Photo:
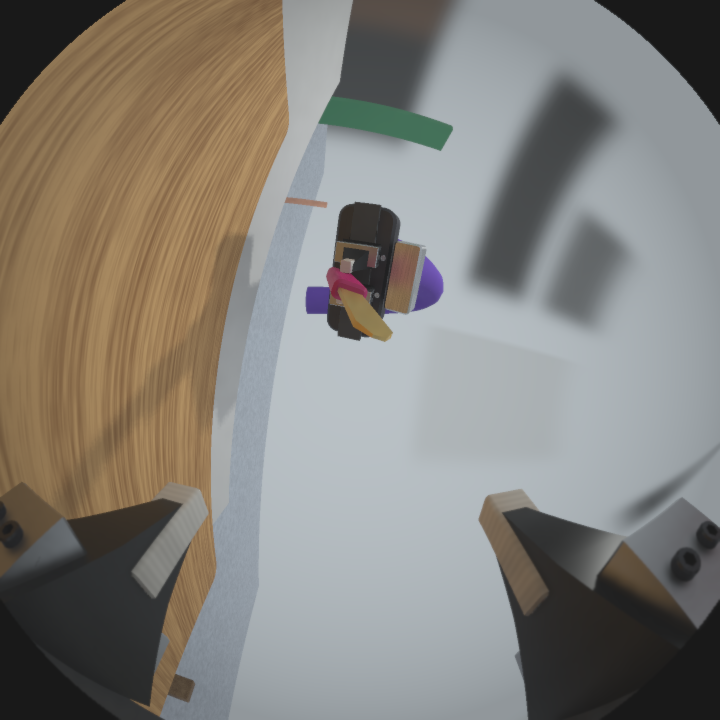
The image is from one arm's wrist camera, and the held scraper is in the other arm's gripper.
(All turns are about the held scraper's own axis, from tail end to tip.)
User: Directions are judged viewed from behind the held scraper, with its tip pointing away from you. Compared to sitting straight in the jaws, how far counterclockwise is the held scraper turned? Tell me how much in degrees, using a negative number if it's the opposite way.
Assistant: 14

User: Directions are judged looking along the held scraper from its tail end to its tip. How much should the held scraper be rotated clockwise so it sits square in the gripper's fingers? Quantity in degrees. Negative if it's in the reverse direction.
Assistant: 14

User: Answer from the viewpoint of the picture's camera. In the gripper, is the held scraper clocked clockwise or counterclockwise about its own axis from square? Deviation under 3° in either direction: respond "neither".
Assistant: clockwise

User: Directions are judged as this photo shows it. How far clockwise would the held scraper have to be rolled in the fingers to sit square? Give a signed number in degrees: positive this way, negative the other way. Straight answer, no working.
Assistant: -14
